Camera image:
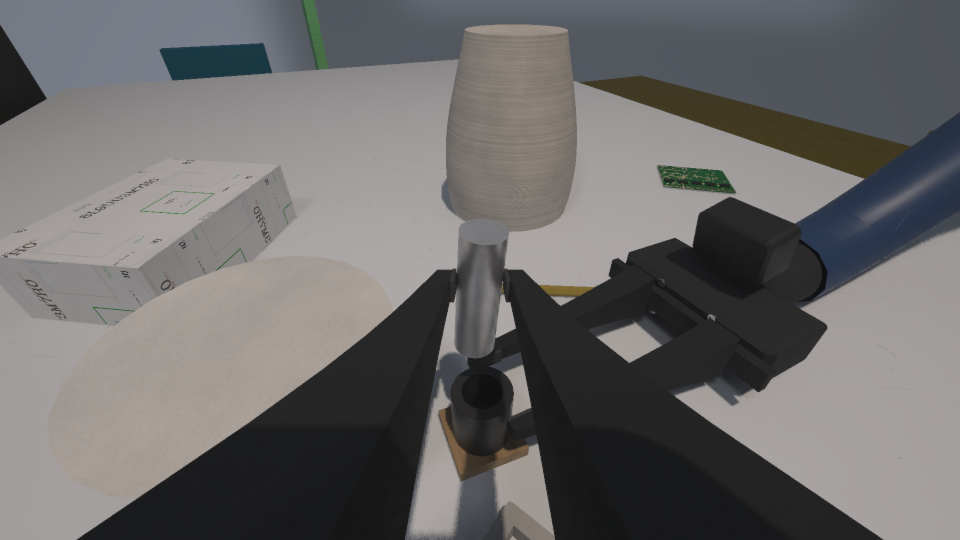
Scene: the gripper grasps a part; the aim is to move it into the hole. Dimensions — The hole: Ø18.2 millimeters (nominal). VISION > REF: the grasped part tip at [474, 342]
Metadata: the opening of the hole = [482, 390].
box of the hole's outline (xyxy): [461, 373, 502, 409]
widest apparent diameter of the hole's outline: 41 px
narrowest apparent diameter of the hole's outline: 35 px
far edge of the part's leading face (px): [474, 327]
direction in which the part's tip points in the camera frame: [-0.07, 0.80, 0.60]
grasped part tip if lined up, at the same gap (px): [482, 361]
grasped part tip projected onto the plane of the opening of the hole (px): [474, 371]
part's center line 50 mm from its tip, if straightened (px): [473, 245]
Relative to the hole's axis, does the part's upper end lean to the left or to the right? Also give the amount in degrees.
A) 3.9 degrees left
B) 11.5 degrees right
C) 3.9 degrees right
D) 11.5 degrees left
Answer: C
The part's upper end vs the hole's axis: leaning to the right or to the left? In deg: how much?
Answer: right, 3.9 degrees
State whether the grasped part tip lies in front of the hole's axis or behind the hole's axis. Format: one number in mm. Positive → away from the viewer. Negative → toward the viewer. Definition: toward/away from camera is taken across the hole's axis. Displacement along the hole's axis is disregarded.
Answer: 10.4
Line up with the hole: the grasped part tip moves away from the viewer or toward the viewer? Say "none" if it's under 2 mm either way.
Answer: toward
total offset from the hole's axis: 10.9 mm
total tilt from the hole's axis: 3.9 degrees
